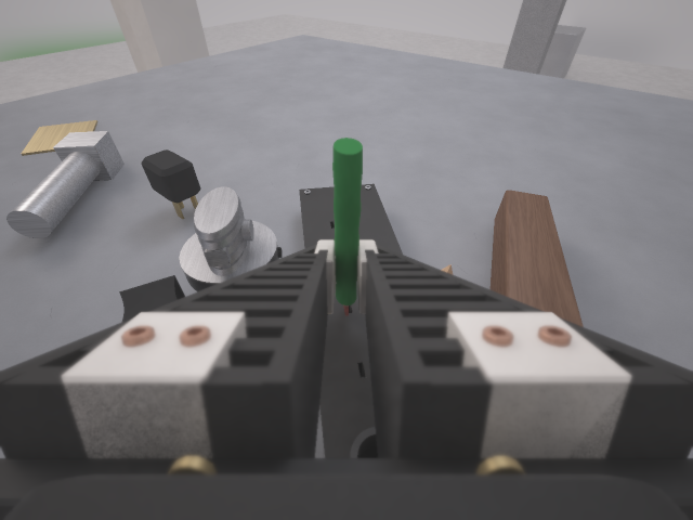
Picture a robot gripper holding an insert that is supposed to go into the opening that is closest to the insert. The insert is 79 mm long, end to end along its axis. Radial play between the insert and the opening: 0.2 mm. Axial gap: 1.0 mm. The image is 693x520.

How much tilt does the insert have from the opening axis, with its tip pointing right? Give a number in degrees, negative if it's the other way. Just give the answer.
0

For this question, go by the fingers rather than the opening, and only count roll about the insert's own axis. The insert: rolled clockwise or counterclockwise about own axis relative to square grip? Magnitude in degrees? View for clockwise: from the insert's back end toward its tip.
counterclockwise, 9°

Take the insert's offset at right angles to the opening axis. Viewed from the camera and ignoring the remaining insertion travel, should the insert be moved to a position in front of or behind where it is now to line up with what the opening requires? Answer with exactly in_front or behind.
behind

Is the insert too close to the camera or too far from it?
Too close

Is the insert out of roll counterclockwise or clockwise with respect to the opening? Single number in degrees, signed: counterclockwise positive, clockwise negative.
0

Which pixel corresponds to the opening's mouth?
(349, 307)

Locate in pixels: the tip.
(345, 310)

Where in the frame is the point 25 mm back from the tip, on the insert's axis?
(346, 272)

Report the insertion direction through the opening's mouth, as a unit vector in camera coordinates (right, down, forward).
[-0.01, 0.72, 0.69]

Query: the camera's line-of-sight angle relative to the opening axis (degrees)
38°

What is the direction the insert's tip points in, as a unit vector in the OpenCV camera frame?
[-0.01, 0.72, 0.69]

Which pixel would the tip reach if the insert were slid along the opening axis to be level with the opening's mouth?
(345, 312)

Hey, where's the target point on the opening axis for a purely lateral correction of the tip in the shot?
(349, 305)

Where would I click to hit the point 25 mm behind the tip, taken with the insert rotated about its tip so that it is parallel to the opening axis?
(346, 272)

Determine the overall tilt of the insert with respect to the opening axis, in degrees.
0°
